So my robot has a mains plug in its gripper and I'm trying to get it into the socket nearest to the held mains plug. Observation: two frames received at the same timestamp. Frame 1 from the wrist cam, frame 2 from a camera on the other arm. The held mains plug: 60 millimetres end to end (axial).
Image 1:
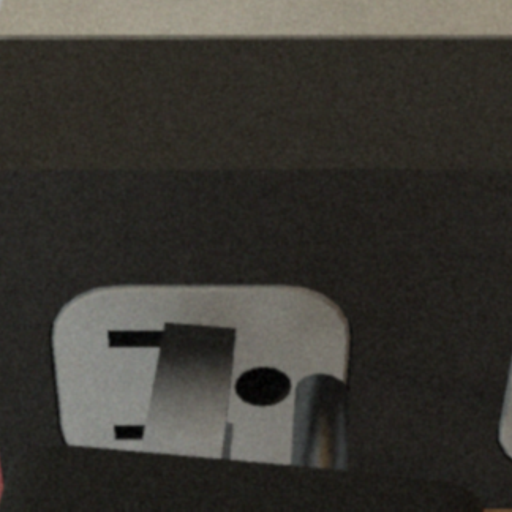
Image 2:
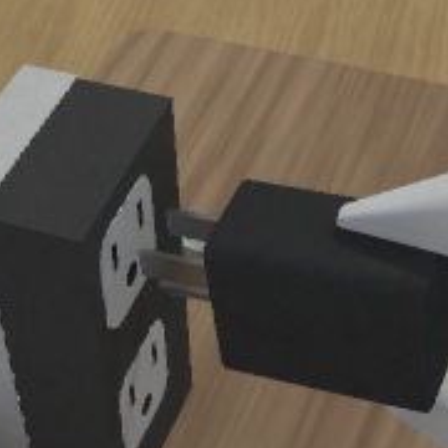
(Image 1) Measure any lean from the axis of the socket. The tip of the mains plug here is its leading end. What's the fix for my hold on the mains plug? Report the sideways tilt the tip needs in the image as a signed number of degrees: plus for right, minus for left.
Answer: -6°
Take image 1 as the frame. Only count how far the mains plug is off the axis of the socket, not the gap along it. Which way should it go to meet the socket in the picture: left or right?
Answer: Left
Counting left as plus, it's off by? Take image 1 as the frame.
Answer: -5.1 mm
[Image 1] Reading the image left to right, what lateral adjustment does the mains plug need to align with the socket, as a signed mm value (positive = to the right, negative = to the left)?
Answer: -5.1 mm
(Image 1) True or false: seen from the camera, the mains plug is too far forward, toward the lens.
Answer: True
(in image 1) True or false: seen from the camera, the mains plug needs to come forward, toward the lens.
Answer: False
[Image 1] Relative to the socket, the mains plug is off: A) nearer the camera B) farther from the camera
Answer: A
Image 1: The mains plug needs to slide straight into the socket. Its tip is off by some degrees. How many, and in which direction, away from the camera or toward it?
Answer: 2 degrees, toward the camera.
